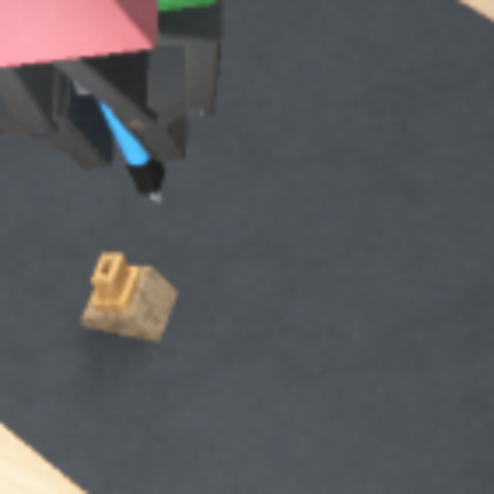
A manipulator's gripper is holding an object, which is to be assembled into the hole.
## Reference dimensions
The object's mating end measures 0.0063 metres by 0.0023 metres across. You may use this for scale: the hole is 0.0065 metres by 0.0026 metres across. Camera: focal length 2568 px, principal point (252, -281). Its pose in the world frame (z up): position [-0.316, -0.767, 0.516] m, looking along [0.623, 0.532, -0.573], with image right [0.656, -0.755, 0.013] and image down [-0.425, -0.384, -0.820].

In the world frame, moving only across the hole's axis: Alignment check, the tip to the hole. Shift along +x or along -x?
-x

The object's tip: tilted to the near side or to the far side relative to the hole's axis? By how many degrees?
10 deg to the far side

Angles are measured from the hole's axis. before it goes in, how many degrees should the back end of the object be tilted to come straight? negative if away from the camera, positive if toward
-10°

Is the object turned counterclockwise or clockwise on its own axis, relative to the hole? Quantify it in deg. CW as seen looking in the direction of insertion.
Can't tell exactly from this view: somewhere between 10 deg clockwise and 42 deg counterclockwise. I'd look again from closer, or from another side.

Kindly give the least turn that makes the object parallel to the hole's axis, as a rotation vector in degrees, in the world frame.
[-7, 6, -3]

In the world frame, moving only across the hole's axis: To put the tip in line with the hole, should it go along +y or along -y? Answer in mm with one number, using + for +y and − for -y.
3

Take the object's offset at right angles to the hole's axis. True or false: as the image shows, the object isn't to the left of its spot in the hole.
True

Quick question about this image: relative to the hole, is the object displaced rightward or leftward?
It's displaced rightward.

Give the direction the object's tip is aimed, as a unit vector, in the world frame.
[0.24, -0.13, -0.96]

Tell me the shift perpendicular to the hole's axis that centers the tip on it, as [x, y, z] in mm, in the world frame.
[-20.5, 2.6, -3.5]

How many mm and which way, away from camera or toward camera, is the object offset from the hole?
8 mm away from the camera.

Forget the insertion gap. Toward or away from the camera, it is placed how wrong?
Too far away from the camera

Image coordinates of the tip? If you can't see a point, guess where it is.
(158, 196)

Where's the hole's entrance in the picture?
(107, 266)

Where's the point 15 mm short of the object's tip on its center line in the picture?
(143, 160)

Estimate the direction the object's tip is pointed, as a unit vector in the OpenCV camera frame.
[0.25, 0.73, 0.63]

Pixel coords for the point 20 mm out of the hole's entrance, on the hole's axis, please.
(83, 210)

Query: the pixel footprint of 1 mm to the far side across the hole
2.5

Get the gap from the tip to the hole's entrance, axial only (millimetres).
8

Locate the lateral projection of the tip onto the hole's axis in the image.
(97, 244)

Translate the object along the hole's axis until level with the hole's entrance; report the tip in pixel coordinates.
(167, 218)

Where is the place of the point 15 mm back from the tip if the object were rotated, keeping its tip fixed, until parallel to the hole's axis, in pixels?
(142, 153)
